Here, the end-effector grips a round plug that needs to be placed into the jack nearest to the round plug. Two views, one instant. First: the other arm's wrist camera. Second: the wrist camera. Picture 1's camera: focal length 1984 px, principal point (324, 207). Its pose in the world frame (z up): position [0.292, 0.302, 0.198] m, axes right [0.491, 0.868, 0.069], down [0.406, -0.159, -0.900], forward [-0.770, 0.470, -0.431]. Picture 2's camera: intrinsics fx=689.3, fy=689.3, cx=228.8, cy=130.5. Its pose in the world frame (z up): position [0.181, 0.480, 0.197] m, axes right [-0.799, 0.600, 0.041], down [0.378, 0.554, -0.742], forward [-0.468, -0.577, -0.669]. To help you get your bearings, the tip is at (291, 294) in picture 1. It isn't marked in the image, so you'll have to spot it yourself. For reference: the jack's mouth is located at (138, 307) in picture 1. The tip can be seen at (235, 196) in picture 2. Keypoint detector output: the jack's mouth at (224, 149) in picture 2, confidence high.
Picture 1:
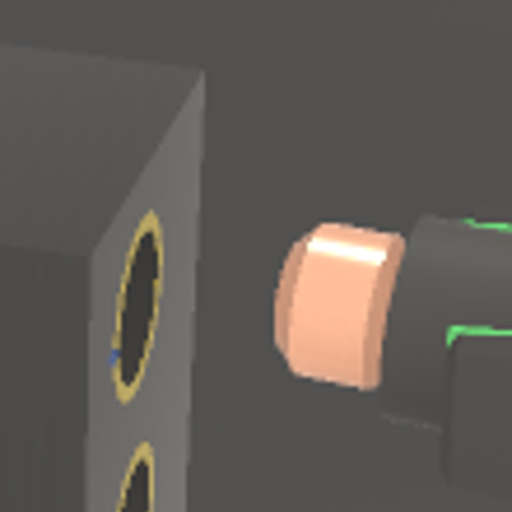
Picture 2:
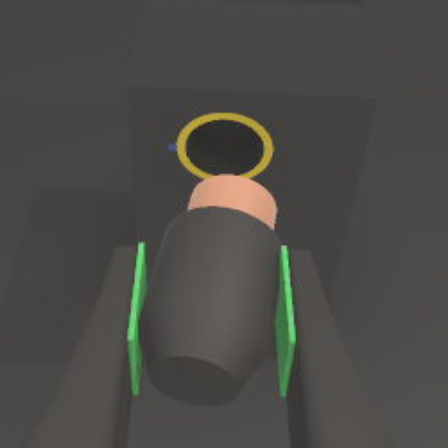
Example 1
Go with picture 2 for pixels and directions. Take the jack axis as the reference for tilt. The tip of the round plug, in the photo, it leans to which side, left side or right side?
right

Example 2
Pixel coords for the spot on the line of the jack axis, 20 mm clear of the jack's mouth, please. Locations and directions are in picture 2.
(220, 214)

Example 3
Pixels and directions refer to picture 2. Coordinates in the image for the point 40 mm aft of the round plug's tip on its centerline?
(196, 369)

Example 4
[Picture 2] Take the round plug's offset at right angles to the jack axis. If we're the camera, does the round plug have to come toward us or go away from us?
away from us

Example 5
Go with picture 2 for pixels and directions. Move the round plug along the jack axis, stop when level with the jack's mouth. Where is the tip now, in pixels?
(237, 140)

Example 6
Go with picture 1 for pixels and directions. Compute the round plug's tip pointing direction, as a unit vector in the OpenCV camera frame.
[-0.95, -0.18, 0.24]

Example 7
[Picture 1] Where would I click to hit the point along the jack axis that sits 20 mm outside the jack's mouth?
(307, 331)

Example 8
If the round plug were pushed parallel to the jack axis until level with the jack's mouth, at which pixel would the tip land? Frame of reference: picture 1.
(145, 273)

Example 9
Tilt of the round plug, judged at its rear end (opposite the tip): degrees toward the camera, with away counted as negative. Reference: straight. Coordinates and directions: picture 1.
7.2°
